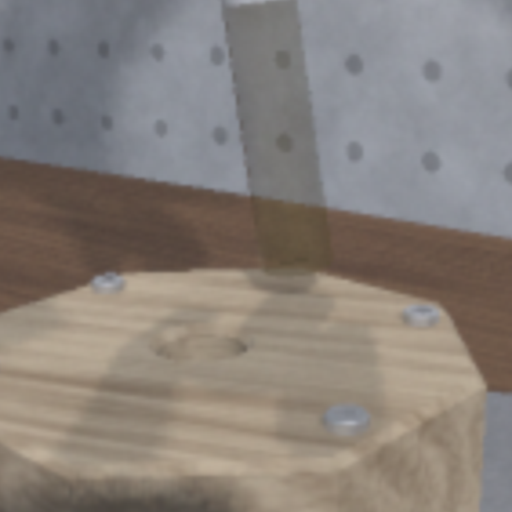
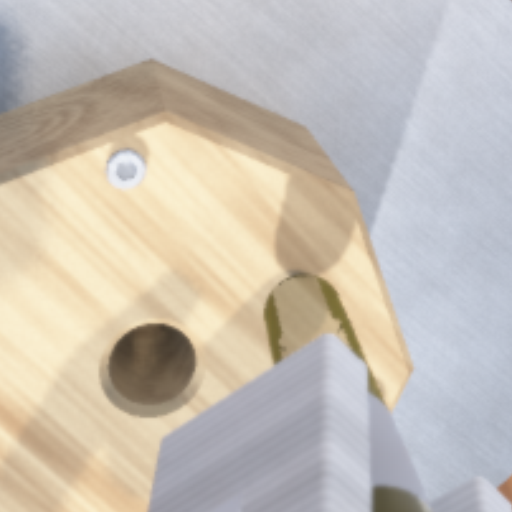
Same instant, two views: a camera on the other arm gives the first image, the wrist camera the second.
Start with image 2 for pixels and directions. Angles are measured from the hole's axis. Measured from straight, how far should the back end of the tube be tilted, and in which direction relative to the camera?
7°, away from the camera
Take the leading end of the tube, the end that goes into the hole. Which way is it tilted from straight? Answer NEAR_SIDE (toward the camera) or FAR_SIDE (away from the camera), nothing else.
FAR_SIDE
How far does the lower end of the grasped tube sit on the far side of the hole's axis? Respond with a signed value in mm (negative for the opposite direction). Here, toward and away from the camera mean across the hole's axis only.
-4
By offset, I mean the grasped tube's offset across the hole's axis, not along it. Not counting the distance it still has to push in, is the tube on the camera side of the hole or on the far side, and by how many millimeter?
On the camera side, 4 mm.
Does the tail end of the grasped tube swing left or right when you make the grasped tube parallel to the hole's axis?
Right
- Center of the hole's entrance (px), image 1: (201, 341)
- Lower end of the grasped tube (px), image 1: (297, 267)
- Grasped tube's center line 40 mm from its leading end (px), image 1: (262, 23)
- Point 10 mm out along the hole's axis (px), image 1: (198, 278)
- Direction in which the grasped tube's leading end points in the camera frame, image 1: [0.14, 0.95, 0.26]
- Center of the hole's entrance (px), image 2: (153, 368)
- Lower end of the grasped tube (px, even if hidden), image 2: (302, 310)
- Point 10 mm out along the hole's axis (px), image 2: (157, 401)
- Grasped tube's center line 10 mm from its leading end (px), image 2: (310, 334)
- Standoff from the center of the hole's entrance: 5 mm
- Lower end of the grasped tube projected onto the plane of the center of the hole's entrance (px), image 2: (296, 296)
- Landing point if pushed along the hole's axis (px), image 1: (298, 298)
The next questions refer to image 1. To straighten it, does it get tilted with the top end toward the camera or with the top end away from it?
Top toward
